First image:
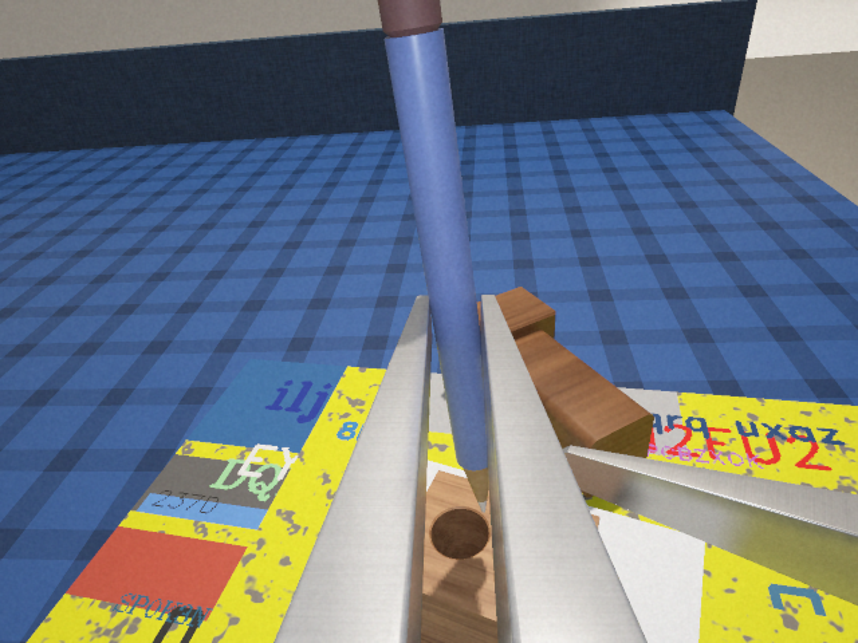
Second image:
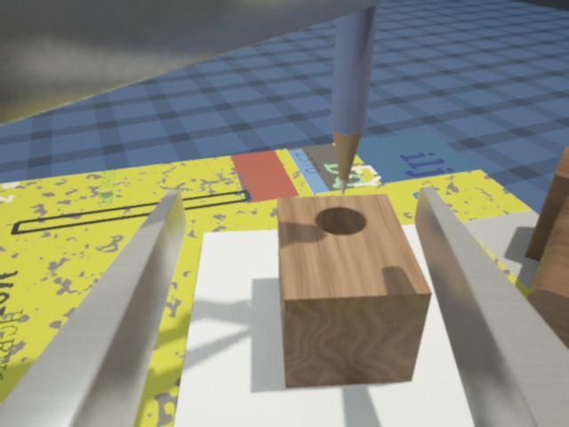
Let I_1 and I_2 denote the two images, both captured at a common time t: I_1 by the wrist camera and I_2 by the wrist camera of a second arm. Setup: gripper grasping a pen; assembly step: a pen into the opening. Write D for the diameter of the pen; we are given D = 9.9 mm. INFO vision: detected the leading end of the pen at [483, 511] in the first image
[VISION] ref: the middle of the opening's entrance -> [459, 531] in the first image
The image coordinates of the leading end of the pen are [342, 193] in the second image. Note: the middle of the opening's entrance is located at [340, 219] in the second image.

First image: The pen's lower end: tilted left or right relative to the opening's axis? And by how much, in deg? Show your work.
Lower end at [483, 511]
50 mm back along its center line: [461, 360]
If it were straight, that would be at [476, 366]
The difference has a component of 13.9 px left
At about 4.48 px/mm, that's 13.9 / 4.48 = 3.1 mm
Its top leans asin(3.1 / 50) = 4° that way, so its lower end points right
Answer: 4° right
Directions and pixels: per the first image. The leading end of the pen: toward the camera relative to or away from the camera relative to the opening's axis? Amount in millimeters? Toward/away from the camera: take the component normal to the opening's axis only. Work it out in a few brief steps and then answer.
The first image: lower end at [483, 511], opening at [459, 531]
The second image: lower end at [342, 193], opening at [340, 219]
Let g be the gap along the axis, d the offset away from the first image's camera, and s the offset to the right in the first image
s ≈ 7.2 mm
In the first image it looks 4.7 mm out along the axis: 0.58 g + 0.81 d - 0.03 s = 4.7
In the second image it looks 7.8 mm out along the axis: 0.83 g + 0.33 d - 0.46 s = 7.8
Solving: g = 15.3 mm, d = -4.9 mm
Answer: 4.9 mm toward
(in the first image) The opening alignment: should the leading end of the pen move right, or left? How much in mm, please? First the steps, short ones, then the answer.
Lower end at [483, 511], opening at [459, 531]
Gap along the axis ≈ 15.4 mm
Pushed straight in, it lands at [485, 545]
Its miss has a component of 24.7 px right
Scale that way ≈ 3.45 px/mm
Offset = 24.7 / 3.45 = 7.2 mm
Answer: 7.2 mm left
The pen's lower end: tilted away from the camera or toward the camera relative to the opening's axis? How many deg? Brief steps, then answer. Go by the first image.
Lower end at [483, 511]
50 mm back along its center line: [461, 360]
If it were straight, that would be at [476, 366]
The difference has a component of 7.1 px away from the camera
At about 2.77 px/mm, that's 7.1 / 2.77 = 2.6 mm
Its top leans asin(2.6 / 50) = 3° that way, so its lower end points toward the camera
Answer: 3° toward
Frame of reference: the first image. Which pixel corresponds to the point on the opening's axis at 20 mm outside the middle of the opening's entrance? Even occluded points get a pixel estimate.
[455, 486]
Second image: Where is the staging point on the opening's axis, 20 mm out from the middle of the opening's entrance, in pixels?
[344, 166]
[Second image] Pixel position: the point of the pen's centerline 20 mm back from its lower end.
[347, 130]
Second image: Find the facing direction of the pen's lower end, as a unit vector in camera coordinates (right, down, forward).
[-0.01, 0.87, 0.49]
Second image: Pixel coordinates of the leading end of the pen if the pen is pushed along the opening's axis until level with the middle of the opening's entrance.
[339, 234]
